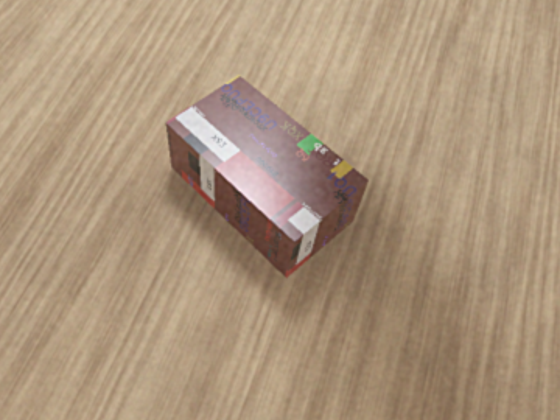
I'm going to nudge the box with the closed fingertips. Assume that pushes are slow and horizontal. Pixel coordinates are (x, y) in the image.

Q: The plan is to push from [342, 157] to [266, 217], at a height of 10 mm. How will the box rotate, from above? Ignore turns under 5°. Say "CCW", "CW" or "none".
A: CW
